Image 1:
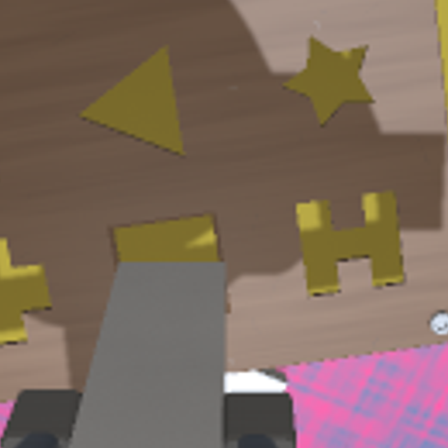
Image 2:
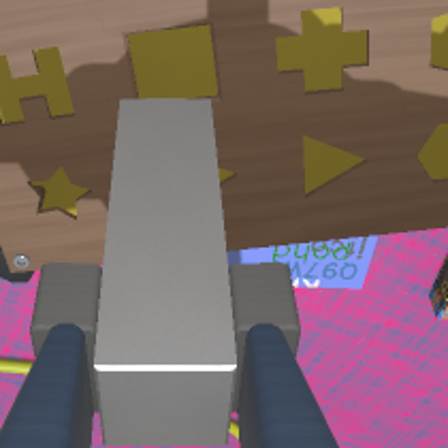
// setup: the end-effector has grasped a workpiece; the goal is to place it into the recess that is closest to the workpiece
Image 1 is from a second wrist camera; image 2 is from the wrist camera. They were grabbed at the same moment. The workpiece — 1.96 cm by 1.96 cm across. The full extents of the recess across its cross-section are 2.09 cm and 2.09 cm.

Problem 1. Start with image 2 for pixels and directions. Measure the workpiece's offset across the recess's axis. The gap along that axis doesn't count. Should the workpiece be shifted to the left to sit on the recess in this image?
No

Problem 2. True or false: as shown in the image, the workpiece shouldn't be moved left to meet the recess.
True

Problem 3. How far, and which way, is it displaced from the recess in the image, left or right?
1.8 mm left

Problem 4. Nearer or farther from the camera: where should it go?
nearer

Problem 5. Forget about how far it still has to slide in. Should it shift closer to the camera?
Yes

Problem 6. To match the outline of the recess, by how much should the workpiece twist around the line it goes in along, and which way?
Anticlockwise, 8°.

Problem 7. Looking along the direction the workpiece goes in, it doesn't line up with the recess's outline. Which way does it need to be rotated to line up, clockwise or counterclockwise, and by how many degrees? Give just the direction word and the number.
counterclockwise 8
